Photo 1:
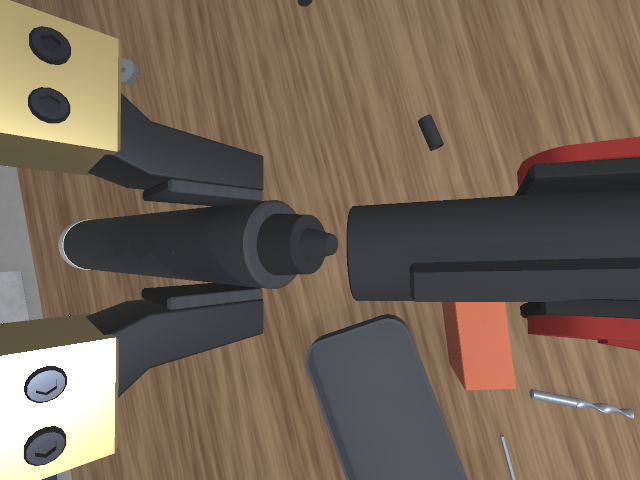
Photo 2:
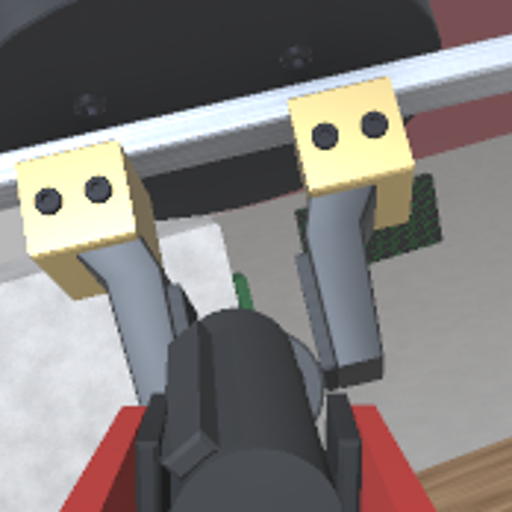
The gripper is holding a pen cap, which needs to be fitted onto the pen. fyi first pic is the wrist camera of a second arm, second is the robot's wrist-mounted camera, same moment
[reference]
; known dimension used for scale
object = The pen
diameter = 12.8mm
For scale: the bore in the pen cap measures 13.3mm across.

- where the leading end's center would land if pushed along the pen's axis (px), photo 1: (320, 252)
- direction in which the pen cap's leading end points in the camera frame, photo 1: [-0.97, 0.04, 0.24]
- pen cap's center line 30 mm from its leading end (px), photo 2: (248, 465)
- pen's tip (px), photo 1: (332, 244)
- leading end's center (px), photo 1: (353, 253)
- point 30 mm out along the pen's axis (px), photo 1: (520, 244)
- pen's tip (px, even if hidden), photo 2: (256, 389)
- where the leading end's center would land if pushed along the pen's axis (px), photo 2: (240, 365)
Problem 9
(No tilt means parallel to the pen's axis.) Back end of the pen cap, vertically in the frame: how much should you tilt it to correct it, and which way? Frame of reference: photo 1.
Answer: 2°, down
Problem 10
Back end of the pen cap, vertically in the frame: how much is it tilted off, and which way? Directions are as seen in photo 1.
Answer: 2°, up
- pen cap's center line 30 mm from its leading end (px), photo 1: (563, 246)
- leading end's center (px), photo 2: (235, 364)
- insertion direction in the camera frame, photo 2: [-0.01, 0.08, 1.00]
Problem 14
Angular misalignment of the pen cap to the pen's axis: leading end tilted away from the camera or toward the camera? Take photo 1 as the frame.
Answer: toward
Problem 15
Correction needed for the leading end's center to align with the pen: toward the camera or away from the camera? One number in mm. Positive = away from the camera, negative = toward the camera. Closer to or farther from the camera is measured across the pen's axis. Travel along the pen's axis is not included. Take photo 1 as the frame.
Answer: 3.6
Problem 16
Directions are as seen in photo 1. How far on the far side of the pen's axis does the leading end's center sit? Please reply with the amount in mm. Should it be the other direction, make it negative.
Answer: -3.6
